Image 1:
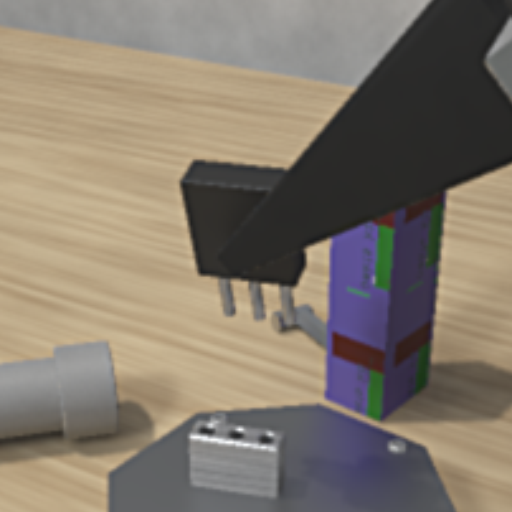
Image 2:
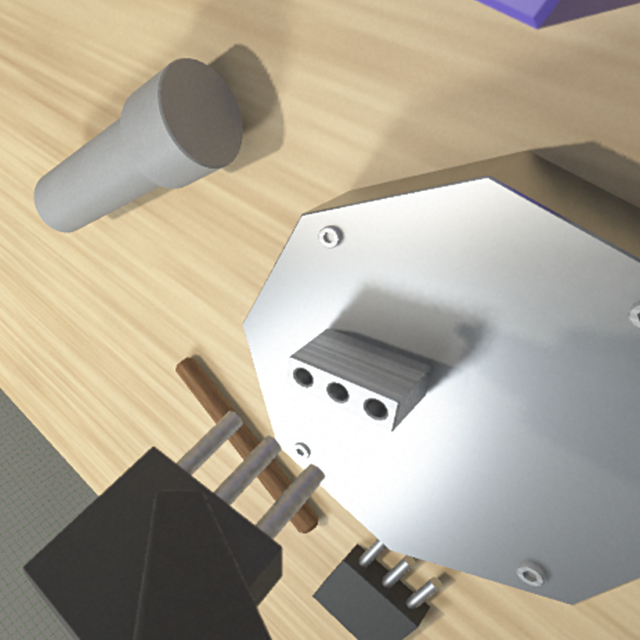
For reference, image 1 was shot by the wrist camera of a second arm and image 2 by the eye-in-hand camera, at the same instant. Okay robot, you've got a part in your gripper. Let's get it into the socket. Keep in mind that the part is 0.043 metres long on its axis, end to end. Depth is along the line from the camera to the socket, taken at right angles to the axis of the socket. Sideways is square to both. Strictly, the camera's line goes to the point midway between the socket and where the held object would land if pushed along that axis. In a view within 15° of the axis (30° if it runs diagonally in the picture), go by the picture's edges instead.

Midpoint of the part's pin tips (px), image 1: [259, 317]
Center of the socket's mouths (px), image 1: [237, 433]
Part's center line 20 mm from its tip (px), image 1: [250, 254]
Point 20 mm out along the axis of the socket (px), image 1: [235, 368]
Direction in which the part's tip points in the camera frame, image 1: [0.08, 0.72, 0.69]
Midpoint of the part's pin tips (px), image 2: [274, 443]
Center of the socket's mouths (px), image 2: [337, 392]
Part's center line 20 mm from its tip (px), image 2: [193, 528]
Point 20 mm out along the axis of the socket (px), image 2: [284, 440]
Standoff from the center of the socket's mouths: 30.5 mm
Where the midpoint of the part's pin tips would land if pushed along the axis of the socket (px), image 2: [361, 365]
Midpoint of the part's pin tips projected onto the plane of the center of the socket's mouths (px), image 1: [260, 417]
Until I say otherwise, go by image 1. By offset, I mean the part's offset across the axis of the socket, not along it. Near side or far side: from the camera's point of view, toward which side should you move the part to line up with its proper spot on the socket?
Near side
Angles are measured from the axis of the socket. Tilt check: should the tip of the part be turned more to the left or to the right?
left
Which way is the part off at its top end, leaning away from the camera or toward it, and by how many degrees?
Toward the camera, 12.9°
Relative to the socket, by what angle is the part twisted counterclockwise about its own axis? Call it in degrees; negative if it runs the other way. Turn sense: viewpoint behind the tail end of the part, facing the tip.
-4.1
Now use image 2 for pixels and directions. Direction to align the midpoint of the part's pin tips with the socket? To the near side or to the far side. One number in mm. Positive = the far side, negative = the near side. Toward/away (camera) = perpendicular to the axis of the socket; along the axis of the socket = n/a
+9.5
